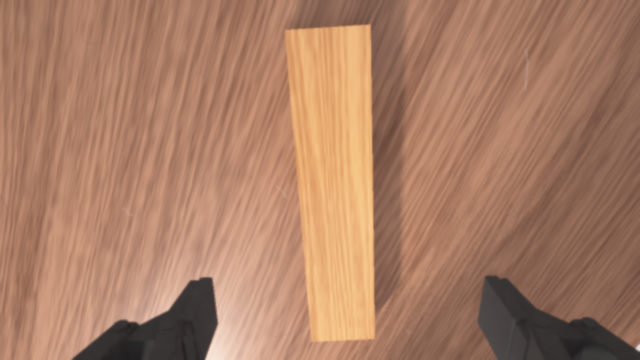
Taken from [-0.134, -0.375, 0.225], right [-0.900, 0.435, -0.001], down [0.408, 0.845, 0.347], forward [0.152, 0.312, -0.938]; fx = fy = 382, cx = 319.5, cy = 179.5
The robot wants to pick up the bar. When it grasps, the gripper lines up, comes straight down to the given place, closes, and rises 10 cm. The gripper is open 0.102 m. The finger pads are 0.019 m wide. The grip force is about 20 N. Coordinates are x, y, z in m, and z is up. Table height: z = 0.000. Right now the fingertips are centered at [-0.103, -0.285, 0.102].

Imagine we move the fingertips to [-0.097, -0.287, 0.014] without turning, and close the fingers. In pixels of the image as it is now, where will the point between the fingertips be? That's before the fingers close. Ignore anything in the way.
[329, 207]

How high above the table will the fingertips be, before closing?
0.014 m

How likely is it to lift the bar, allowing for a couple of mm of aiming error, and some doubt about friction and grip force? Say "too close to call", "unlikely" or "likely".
likely

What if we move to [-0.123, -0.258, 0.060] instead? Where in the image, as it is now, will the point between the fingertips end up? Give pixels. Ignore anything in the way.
[402, 272]

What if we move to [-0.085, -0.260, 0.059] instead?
[331, 294]

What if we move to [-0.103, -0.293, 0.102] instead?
[339, 285]

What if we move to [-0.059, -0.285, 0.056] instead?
[264, 273]

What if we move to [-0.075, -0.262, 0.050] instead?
[311, 288]
